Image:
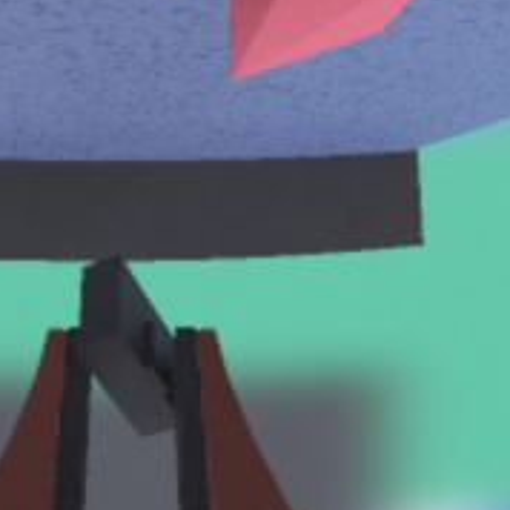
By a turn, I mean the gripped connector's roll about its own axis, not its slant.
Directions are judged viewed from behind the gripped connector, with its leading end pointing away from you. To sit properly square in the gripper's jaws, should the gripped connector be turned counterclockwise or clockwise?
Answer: clockwise
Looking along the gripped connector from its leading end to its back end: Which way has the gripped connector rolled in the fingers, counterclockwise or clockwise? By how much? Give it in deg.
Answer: clockwise, 24 degrees
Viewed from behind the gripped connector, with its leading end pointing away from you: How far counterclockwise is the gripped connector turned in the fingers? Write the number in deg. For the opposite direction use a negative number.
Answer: 24
